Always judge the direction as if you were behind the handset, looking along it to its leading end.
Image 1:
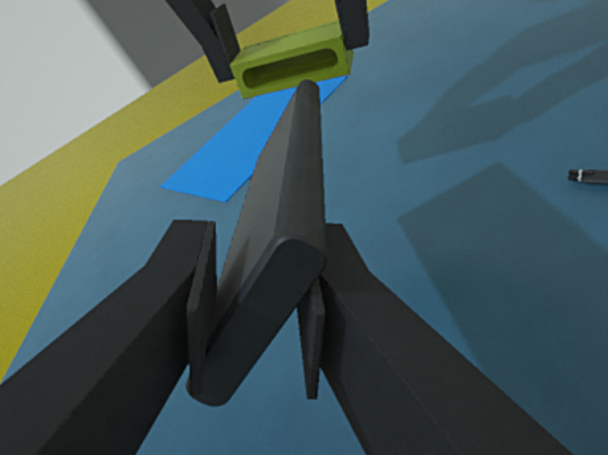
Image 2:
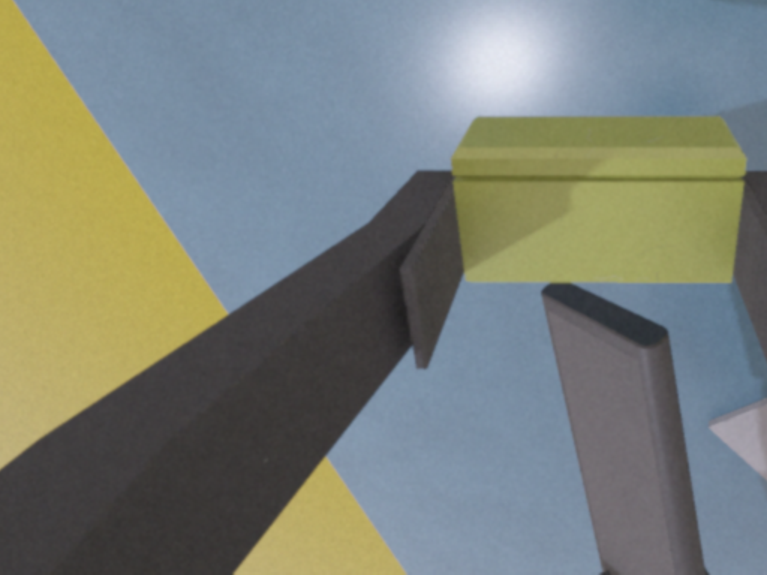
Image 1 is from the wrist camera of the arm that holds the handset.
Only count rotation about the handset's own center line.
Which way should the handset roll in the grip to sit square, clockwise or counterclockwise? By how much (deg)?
26 degrees counterclockwise
